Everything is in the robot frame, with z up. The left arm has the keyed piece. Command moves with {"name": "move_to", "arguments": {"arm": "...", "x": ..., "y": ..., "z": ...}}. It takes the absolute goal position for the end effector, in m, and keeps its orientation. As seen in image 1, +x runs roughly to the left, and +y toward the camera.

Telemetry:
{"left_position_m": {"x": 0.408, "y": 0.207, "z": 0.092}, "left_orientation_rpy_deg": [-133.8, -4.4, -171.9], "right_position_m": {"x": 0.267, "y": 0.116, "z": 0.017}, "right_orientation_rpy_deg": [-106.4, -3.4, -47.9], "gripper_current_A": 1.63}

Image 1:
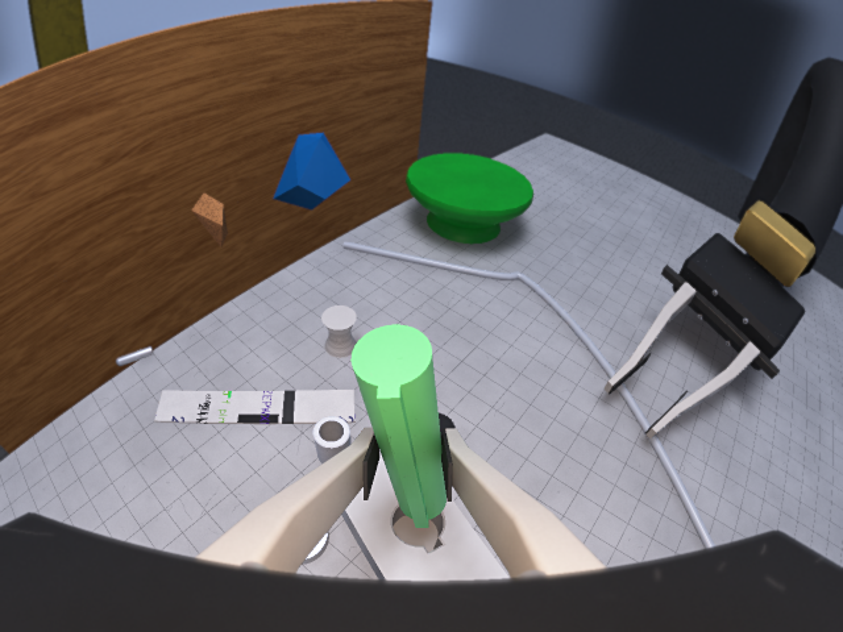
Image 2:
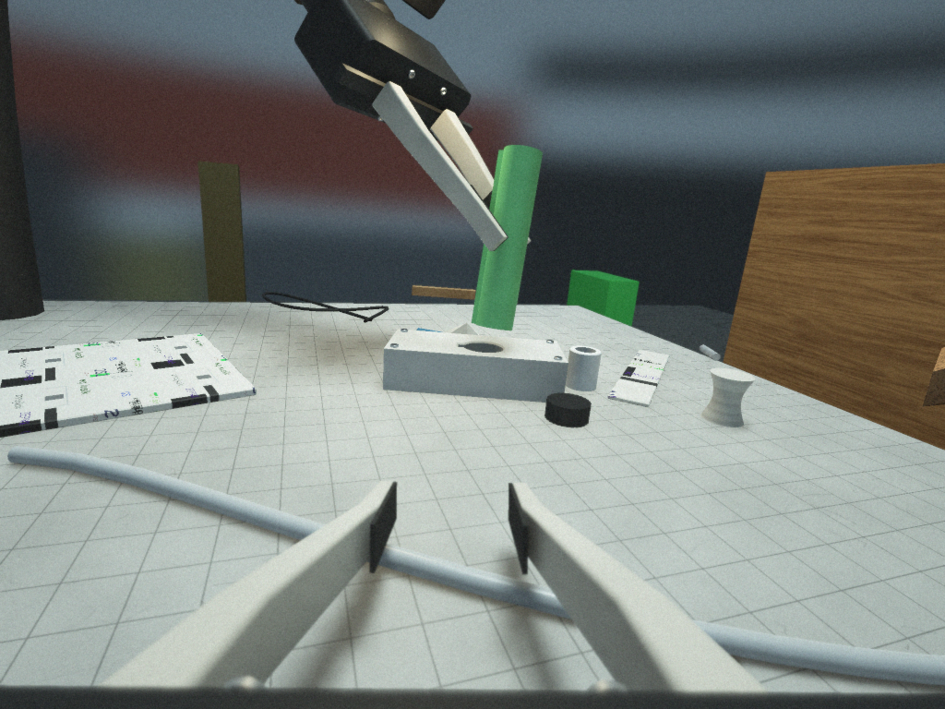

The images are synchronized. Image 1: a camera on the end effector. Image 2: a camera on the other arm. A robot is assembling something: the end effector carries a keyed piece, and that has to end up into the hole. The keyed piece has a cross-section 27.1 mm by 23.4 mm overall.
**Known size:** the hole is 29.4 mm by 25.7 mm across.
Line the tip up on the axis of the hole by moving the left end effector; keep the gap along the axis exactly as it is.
{"name": "move_to", "arguments": {"arm": "left", "x": 0.408, "y": 0.214, "z": 0.092}}

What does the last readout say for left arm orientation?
[-133.8, -4.4, -171.9]
